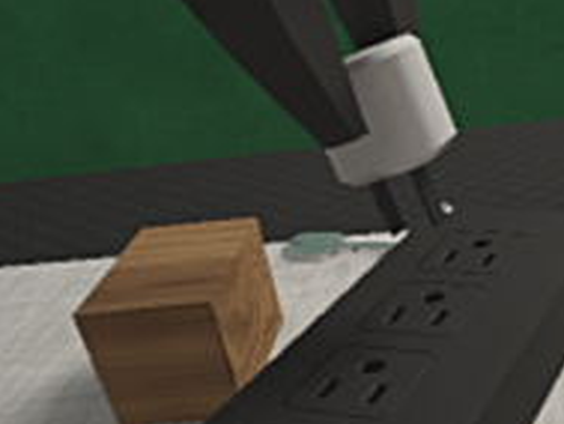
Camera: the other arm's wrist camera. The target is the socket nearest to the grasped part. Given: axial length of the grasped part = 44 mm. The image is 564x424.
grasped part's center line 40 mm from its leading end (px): (361,71)
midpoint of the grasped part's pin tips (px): (426,220)
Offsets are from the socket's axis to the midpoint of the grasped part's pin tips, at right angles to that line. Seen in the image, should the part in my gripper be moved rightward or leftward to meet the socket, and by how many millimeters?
Leftward, 4.4 mm
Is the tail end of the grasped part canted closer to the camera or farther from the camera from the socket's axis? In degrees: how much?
farther, 8°
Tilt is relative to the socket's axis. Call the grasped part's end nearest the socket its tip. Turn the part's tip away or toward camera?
away
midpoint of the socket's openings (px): (424,307)
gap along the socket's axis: 20.5 mm
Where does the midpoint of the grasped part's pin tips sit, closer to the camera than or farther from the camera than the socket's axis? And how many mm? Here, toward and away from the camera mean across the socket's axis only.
farther, 10.0 mm
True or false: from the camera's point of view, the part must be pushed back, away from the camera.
False
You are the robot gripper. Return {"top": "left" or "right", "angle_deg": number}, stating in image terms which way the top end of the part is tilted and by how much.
{"top": "left", "angle_deg": 15}
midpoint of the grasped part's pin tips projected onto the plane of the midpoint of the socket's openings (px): (437,289)
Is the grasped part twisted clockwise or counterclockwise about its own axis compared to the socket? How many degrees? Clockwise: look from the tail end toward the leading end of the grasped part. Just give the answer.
counterclockwise, 1°
